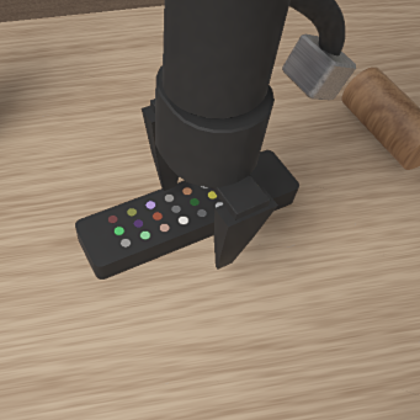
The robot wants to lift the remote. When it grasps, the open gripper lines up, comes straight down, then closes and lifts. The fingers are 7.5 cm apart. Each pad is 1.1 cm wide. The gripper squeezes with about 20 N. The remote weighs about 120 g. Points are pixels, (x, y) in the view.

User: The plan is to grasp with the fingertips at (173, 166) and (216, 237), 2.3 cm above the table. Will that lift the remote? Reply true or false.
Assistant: false
